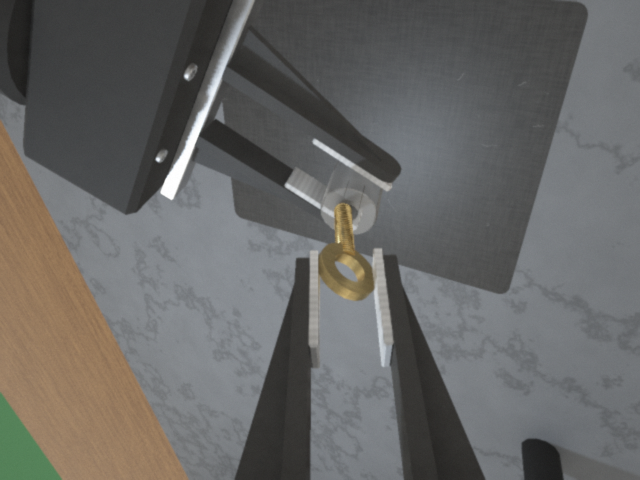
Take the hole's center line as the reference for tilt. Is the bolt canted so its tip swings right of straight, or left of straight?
Left
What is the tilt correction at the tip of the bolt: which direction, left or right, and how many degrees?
Right, 11.9°
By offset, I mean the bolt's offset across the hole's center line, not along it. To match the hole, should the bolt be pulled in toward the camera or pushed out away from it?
Pushed out
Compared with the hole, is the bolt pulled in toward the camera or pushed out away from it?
Pulled in
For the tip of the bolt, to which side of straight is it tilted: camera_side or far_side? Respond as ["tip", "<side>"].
["tip", "far_side"]
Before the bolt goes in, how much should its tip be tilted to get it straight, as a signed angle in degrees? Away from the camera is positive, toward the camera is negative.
-3.6°
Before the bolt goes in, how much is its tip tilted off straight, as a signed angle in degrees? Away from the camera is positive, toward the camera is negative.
+3.6°
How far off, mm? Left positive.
2.2 mm
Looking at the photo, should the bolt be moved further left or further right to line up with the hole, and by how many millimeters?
Further right, 2.2 mm
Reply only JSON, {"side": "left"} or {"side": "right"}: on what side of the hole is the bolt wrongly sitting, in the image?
{"side": "left"}
